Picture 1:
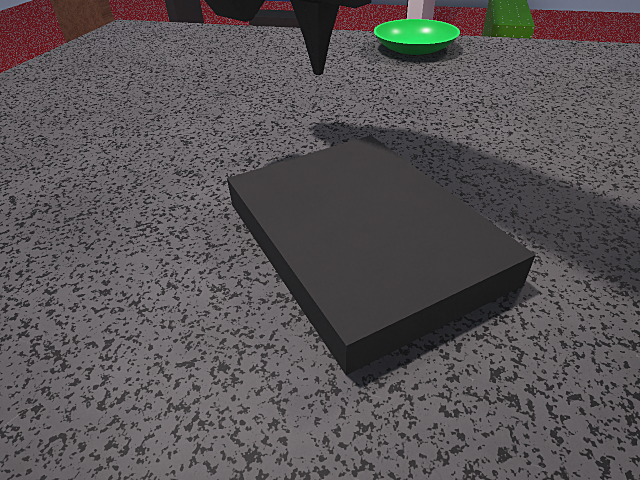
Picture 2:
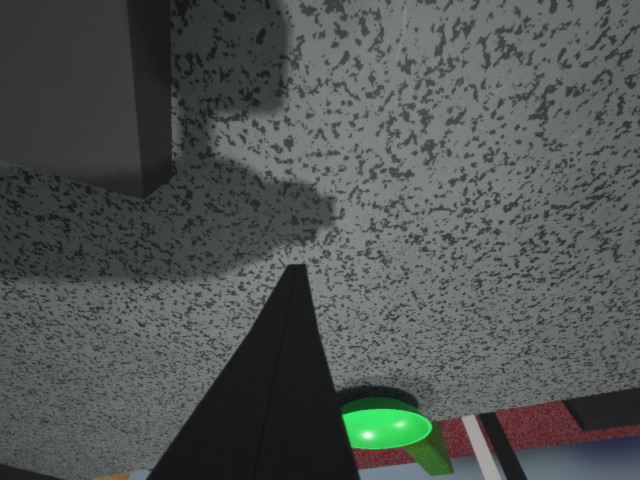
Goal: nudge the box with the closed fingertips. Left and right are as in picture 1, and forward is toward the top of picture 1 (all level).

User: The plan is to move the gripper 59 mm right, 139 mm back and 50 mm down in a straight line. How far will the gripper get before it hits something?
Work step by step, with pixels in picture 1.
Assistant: Path of the gripper's tip: [318, 74] to [404, 216]
Height above the table: 55 mm to 5 mm
After 98 mm, a finger hits the box at [365, 155].
Answer: About 98 mm
